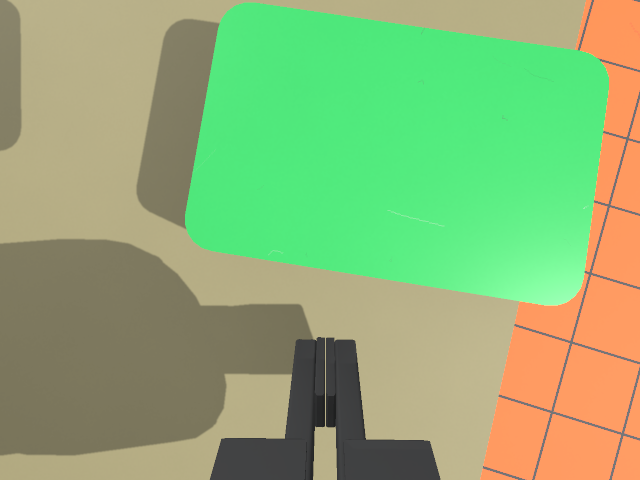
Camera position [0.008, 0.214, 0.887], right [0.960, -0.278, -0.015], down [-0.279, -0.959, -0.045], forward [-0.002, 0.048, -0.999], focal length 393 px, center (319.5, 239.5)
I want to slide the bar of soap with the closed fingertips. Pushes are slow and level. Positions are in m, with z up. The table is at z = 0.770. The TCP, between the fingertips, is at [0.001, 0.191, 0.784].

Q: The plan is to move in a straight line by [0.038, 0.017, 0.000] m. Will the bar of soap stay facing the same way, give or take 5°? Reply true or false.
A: false
